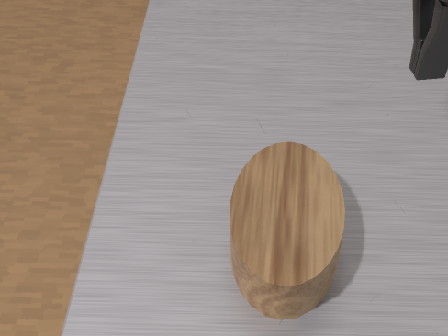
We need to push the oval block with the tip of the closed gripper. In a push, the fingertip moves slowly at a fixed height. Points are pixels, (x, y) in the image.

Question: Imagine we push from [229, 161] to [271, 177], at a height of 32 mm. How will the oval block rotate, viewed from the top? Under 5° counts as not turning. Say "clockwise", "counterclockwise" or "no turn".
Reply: clockwise
